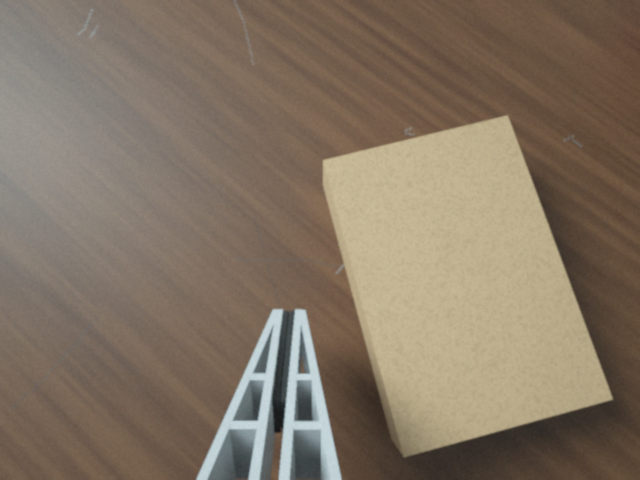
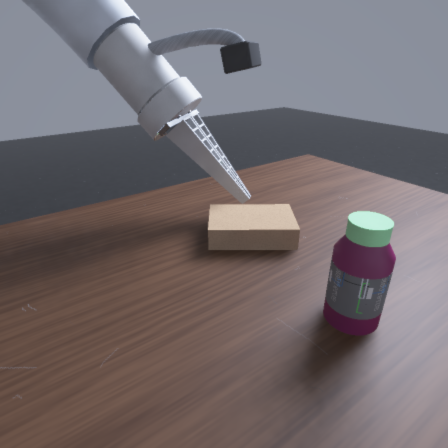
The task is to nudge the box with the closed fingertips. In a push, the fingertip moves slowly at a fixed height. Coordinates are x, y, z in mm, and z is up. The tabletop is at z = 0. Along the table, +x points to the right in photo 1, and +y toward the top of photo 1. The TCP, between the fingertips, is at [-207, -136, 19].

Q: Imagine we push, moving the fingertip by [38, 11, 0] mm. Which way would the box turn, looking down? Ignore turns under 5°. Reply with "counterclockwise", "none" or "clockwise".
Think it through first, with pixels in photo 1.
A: The push goes from [289, 324] to [412, 289].
In photo 1, it goes mostly right.
The center of mass is at [449, 278]. Projected to the push's height, it's at [455, 274].
The push's line passes through the center of mass.
Pushing right, through the center of mass, slides it with almost no turn.
Answer: none
